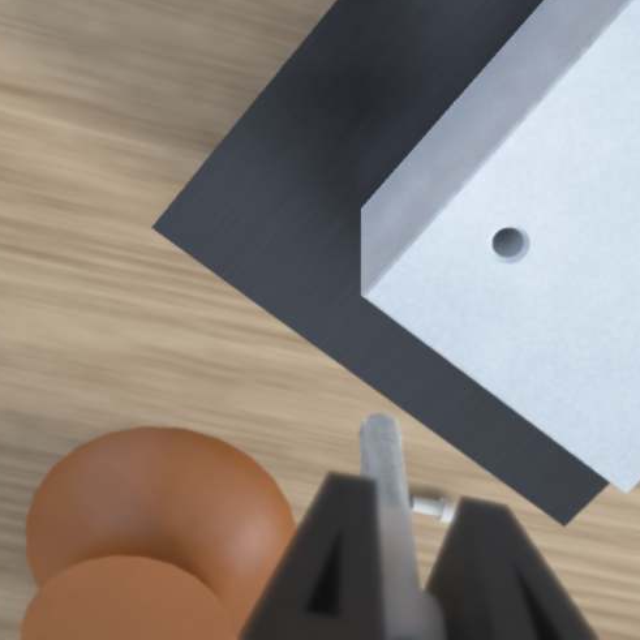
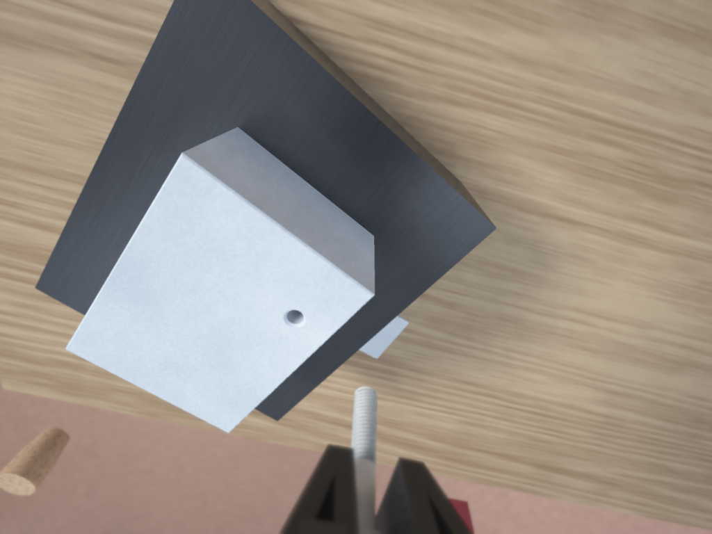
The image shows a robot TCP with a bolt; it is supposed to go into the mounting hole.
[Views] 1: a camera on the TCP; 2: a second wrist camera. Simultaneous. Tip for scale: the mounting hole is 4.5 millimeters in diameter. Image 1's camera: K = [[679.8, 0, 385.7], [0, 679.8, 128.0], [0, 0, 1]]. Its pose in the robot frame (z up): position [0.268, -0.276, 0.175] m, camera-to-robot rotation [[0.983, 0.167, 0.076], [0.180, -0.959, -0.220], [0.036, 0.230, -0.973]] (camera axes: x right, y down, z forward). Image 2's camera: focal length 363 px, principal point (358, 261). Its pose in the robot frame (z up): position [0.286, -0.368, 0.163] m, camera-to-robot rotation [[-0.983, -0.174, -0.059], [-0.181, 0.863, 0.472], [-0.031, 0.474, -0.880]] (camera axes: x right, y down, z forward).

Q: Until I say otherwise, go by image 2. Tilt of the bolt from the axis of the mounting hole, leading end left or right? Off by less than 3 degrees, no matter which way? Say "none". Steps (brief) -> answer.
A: Leading end at (365, 393)
20 mm back along its center line: (360, 525)
If it were straight, that would be at (363, 519)
The difference has a component of 1.5 px left
At about 7.8 px/mm, that's 1.5 / 7.8 = 0.2 mm
Its rear end leans asin(0.2 / 20) = 1° that way, so its leading end points right
=> none
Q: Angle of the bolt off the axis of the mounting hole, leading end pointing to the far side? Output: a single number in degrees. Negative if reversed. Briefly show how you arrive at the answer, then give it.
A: Leading end at (365, 393)
20 mm back along its center line: (360, 525)
If it were straight, that would be at (363, 519)
The difference has a component of 6.6 px to the far side
At about 4.35 px/mm, that's 6.6 / 4.35 = 1.5 mm
Its rear end leans asin(1.5 / 20) = 4° that way, so its leading end points to the near side
=> -4
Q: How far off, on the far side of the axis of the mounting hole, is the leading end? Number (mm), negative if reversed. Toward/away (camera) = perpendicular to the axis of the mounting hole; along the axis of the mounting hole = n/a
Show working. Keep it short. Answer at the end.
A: Image 2: leading end at (365, 393), mounting hole at (294, 318)
Image 1: leading end at (379, 430), mounting hole at (508, 244)
Let g be the gap along the axis, d the offset away from image 2's camera, and s the offset to the right in image 2
s ≈ 17.1 mm
In image 2 it looks 9.1 mm out along the axis: 0.63 g + 0.77 d - 0.11 s = 9.1
In image 1 it looks 10.0 mm out along the axis: 0.44 g - 0.71 d - 0.56 s = 10.0
Solving: g = 29.1 mm, d = -9.5 mm
=> -9.5
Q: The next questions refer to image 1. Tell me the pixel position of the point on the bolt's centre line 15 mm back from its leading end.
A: (389, 549)
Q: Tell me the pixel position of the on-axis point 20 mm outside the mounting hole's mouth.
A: (548, 317)
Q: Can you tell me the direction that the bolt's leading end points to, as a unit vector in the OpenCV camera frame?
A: [-0.06, -0.16, 0.99]
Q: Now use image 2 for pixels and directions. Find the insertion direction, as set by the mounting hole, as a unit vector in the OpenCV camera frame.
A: [0.03, -0.47, 0.88]
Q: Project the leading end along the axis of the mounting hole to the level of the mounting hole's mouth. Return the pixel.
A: (367, 298)
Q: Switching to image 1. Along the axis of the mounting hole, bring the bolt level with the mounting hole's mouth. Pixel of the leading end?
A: (373, 290)
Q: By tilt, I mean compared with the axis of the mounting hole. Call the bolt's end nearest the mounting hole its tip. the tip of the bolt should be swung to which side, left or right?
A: right
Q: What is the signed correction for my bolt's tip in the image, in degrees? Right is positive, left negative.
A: 2°
